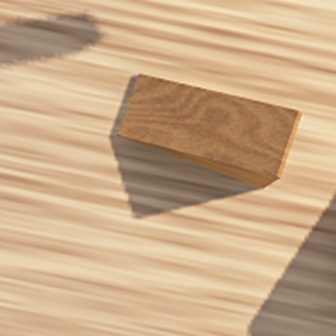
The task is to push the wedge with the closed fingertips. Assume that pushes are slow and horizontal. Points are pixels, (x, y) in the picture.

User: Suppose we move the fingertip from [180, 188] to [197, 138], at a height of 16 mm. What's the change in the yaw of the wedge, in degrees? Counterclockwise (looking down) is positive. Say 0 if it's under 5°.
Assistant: -28
